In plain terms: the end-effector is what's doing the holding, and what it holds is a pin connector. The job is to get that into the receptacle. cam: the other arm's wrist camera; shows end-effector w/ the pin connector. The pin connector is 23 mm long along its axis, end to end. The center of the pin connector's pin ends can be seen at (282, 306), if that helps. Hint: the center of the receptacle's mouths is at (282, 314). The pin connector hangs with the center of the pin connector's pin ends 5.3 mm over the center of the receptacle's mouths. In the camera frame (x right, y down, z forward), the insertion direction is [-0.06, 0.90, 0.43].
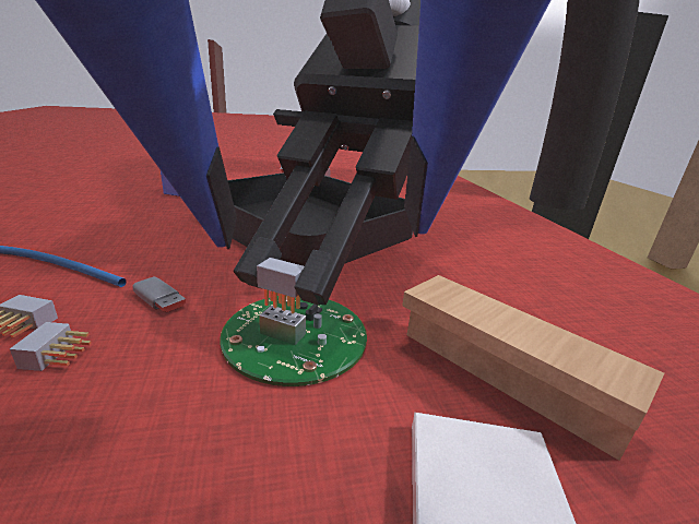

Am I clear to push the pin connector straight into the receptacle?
Yes. It's lined up and straight, so push it straight in.
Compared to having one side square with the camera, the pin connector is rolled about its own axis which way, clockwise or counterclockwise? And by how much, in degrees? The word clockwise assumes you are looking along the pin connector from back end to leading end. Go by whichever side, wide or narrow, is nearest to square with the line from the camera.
Clockwise, 32°
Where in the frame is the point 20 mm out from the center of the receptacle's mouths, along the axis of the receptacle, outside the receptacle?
(282, 280)
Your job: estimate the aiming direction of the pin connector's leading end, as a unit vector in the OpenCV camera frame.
[-0.06, 0.90, 0.43]
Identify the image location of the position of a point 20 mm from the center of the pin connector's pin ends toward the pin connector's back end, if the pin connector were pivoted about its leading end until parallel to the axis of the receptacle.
(282, 271)
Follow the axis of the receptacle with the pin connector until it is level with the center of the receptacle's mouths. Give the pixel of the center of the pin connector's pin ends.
(282, 315)
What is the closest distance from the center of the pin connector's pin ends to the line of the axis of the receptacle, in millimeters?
0.2 mm
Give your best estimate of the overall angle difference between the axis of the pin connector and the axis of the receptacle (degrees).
0°
